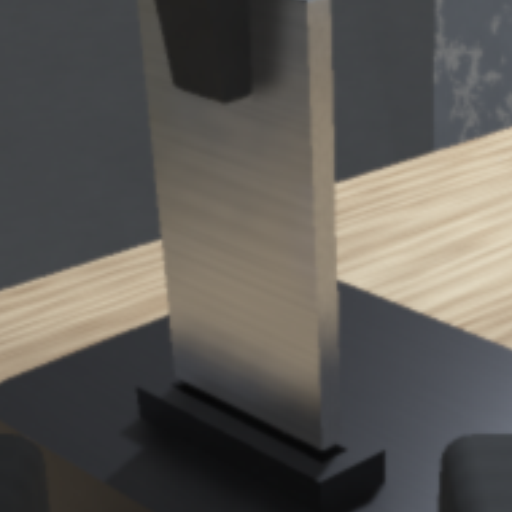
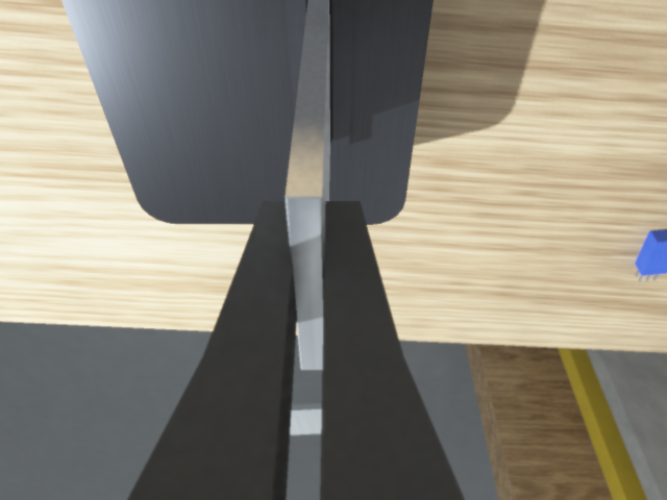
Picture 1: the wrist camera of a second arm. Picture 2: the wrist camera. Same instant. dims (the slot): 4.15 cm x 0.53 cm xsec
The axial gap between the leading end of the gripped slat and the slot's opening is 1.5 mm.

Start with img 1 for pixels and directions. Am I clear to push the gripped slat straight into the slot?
Yes. It's lined up and straight, so guide it straight in.
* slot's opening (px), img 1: (255, 416)
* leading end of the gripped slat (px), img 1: (254, 408)
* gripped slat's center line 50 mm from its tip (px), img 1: (236, 122)
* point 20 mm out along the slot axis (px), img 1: (248, 311)
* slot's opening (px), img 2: (321, 73)
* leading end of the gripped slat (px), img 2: (321, 76)
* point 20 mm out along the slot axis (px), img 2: (319, 115)
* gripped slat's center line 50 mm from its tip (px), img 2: (314, 208)
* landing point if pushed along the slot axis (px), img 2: (321, 73)
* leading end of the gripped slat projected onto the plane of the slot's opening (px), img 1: (255, 416)

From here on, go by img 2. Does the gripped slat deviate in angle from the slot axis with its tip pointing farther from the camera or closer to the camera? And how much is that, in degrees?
0°
